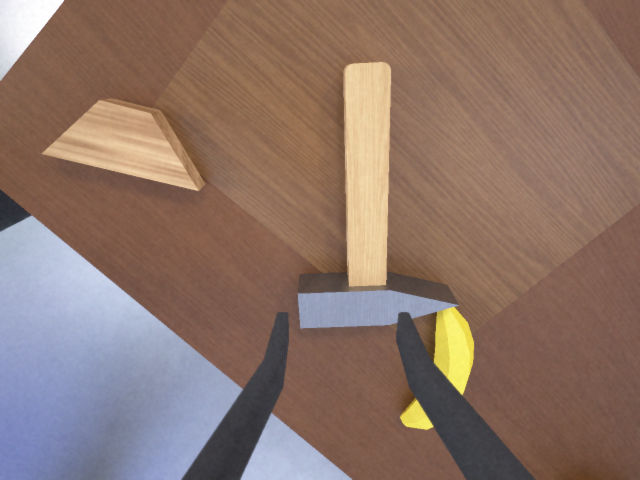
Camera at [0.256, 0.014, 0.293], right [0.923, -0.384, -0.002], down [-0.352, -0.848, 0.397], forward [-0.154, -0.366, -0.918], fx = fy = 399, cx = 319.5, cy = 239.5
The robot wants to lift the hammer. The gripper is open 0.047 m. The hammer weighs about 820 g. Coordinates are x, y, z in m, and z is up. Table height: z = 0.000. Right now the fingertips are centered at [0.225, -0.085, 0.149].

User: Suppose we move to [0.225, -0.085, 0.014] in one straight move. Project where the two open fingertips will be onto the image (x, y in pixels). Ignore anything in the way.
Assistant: [302, 218] and [365, 218]

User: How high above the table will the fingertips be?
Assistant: 0.014 m

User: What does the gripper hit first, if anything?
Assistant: The hammer

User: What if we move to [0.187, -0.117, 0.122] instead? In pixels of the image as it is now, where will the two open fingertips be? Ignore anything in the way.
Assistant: [252, 365] and [339, 365]

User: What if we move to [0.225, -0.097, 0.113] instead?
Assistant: [303, 304] and [392, 304]

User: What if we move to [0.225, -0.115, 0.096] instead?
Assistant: [316, 312] and [397, 312]
